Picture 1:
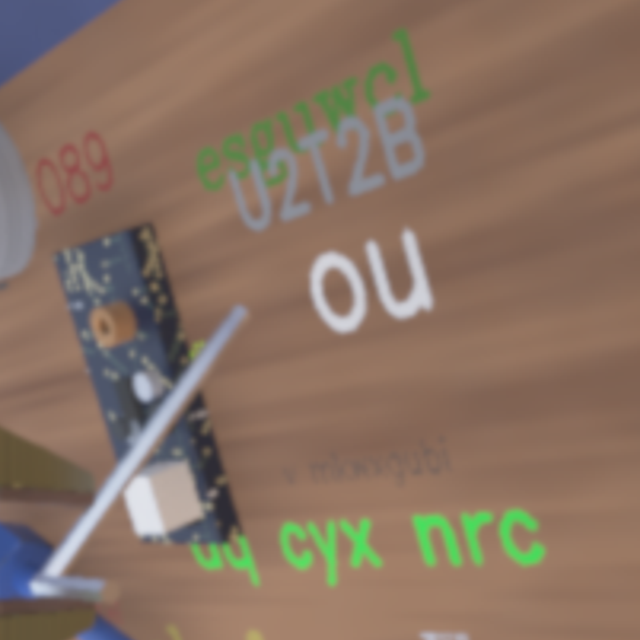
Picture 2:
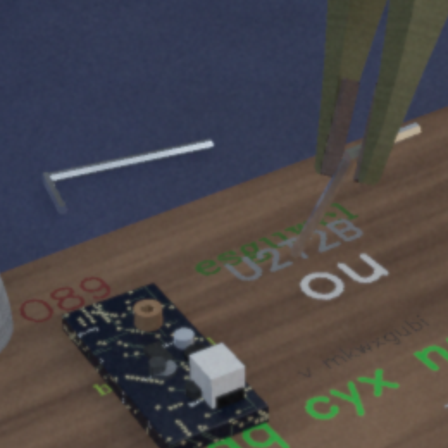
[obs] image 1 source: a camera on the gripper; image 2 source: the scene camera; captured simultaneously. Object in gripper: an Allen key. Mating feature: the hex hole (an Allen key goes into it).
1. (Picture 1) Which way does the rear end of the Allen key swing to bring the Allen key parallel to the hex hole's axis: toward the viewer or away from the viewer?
Toward
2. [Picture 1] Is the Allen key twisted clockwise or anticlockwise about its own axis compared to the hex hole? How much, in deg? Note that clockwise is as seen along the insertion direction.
Unclear from this view: somewhere between 13 degrees clockwise and 29 degrees anticlockwise. I'd look again from closer, or from another side.
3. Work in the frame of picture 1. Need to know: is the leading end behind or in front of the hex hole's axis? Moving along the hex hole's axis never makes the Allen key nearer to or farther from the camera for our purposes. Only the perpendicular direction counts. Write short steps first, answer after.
Picture 1: leading end at (242, 310), hex hole at (102, 327)
Picture 2: leading end at (294, 253), hex hole at (147, 308)
Let g be the gap along the axis, d the offset away from picture 1's camera, and s the offset downward in picture 1
s ≈ 4.4 mm
In picture 1 it looks -20.5 mm out along the axis: 0.85 g + 0.53 d - 0.01 s = -20.5
In picture 2 it looks 38.8 mm across the axis (right is positive): -0.87 d + 0.49 s = 38.8
Solving: g = 2.2 mm, d = -42.1 mm
Final answer: In front
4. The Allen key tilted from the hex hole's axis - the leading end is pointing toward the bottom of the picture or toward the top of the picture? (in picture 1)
Up
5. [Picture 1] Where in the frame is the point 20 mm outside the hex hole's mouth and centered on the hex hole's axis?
(6, 359)
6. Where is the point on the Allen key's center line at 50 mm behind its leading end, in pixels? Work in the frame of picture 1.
(51, 576)
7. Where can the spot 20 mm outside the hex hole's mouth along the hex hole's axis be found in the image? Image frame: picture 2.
(143, 242)
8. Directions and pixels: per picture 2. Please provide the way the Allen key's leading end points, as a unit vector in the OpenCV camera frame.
[-0.17, 0.38, 0.91]
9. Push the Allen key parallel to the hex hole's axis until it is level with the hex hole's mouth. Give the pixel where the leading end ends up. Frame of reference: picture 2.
(294, 260)
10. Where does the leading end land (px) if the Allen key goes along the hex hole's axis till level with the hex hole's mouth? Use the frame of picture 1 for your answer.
(252, 307)
